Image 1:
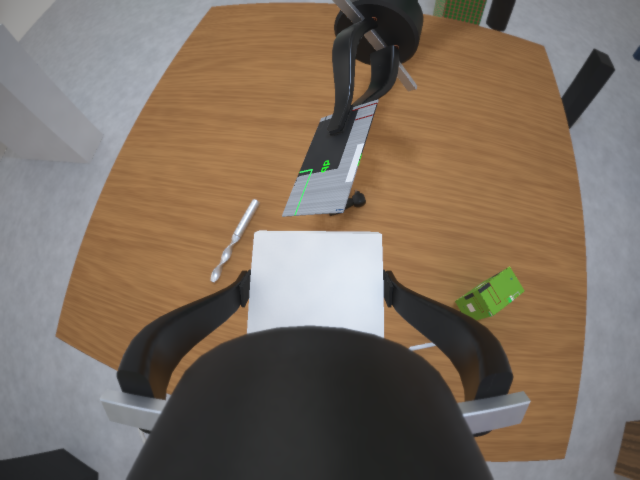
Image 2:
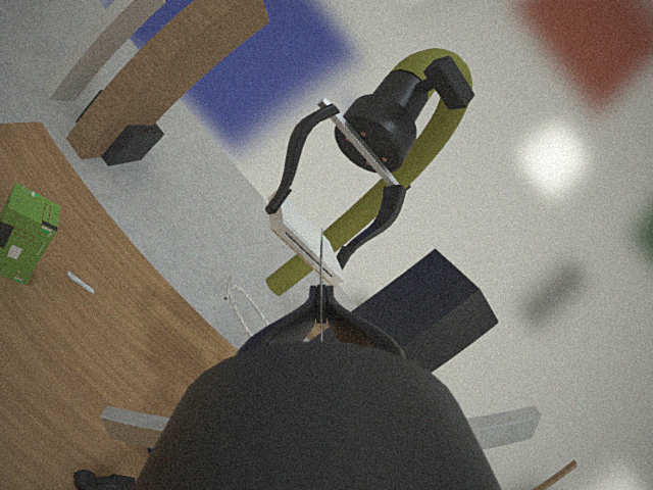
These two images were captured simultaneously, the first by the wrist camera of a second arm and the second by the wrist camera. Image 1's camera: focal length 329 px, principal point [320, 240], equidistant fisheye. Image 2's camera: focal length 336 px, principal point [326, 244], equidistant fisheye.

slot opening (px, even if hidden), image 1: [319, 233]
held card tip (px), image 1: [309, 214]
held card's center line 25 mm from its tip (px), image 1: [322, 179]
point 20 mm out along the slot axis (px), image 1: [320, 203]
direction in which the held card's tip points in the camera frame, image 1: [-0.31, 0.91, -0.28]
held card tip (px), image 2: [322, 262]
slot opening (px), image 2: [309, 256]
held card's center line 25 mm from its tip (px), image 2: [322, 273]
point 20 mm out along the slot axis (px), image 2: [313, 269]
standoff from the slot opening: 10.0 mm
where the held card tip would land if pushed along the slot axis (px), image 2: [320, 256]
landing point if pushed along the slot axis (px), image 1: [308, 230]

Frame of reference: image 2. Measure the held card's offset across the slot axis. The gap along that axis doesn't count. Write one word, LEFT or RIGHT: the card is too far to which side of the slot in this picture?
RIGHT

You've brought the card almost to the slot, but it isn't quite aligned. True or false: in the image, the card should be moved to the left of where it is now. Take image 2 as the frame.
True

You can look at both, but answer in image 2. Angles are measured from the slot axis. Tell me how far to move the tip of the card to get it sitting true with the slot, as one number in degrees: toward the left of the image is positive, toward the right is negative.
6°

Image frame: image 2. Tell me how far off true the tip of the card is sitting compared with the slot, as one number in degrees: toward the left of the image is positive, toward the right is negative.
-6°

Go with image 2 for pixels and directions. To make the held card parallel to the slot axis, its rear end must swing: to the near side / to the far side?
far side

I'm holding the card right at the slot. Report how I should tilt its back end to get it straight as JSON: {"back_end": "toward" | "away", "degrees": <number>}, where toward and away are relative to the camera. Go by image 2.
{"back_end": "away", "degrees": 15}

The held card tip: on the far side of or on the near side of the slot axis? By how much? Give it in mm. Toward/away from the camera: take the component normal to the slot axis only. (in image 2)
3.4 mm to the far side

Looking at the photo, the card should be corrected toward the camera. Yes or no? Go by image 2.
Yes

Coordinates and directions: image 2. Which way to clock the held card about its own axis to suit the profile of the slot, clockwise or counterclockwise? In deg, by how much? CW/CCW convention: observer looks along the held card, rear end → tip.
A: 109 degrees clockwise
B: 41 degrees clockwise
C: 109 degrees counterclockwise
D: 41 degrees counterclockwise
D
